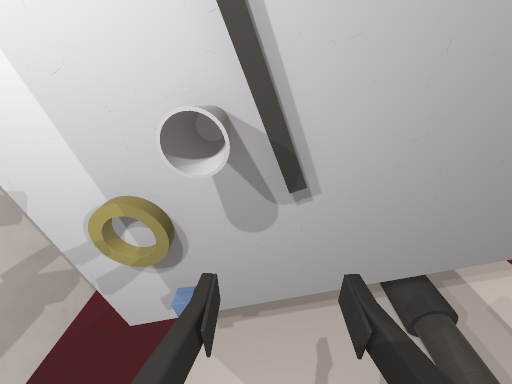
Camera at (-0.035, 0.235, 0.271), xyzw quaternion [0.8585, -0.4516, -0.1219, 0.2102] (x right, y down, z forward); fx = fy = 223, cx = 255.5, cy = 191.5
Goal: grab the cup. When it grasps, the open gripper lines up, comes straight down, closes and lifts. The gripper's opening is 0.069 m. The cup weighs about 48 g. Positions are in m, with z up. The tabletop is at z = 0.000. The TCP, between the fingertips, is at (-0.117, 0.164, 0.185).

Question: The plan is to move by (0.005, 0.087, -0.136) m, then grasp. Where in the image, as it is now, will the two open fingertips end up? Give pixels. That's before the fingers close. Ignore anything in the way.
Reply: (168, 135) and (237, 134)

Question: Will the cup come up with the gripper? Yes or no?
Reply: Yes

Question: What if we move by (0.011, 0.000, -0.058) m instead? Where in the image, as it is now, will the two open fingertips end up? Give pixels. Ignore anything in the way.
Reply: (237, 216) and (326, 216)

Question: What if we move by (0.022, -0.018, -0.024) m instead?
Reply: (266, 247) and (374, 247)

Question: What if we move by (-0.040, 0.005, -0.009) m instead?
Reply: (184, 306) and (287, 306)

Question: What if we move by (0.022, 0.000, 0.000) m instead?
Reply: (240, 263) and (371, 263)
